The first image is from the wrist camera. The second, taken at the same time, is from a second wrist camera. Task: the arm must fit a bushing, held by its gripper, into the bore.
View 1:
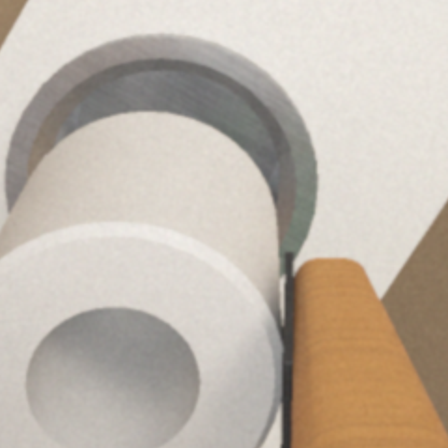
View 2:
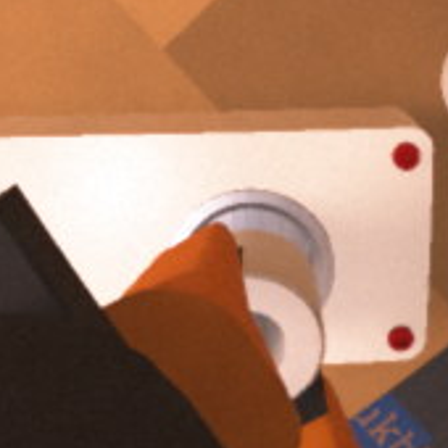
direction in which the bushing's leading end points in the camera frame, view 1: [-0.10, -0.22, 0.97]
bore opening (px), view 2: (250, 271)
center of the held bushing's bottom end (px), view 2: (250, 292)
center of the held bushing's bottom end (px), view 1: (148, 233)

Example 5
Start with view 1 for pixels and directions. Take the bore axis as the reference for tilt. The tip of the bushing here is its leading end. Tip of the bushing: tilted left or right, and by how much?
Left by 2°

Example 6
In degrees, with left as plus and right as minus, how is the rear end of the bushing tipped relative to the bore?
-2°
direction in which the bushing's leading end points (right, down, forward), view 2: [0.06, -0.12, 0.99]
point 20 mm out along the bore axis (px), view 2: (250, 312)
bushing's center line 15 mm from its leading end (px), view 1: (129, 314)
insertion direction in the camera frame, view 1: [-0.06, -0.21, 0.98]
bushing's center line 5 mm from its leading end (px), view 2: (250, 302)
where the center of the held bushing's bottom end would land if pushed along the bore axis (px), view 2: (250, 271)

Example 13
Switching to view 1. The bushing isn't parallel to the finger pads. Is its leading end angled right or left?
left
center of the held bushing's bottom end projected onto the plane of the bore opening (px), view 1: (163, 187)
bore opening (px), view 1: (162, 187)
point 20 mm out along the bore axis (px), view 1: (133, 276)
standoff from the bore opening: 11 mm
